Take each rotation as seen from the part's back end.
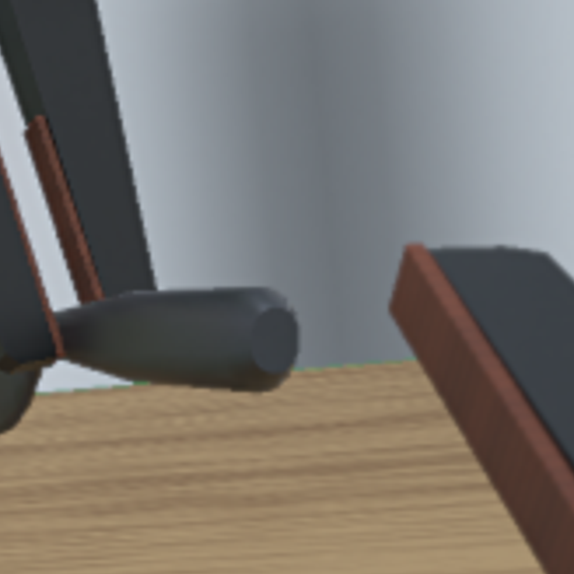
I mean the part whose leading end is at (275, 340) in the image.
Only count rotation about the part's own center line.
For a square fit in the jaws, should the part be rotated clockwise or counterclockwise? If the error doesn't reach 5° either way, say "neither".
Clockwise
